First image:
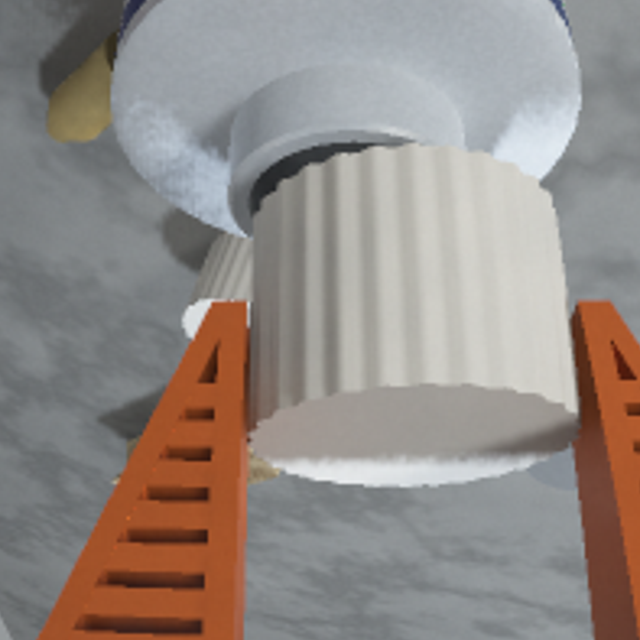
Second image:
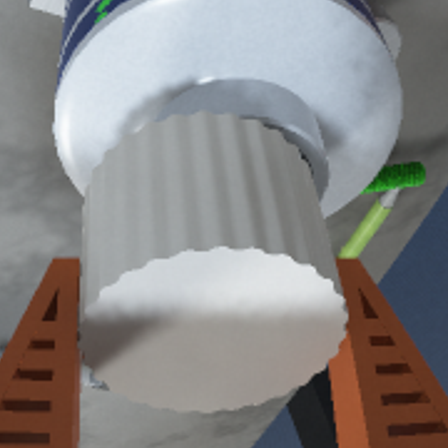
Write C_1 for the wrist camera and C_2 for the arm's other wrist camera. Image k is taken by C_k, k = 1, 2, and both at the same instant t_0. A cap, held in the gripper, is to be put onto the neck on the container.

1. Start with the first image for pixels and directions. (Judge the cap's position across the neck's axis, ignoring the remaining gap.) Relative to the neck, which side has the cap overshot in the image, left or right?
Right

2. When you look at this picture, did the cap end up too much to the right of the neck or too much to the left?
right

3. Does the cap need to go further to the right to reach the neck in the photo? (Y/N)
N

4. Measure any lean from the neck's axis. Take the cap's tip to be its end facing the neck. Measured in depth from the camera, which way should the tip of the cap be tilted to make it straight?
Away from the camera
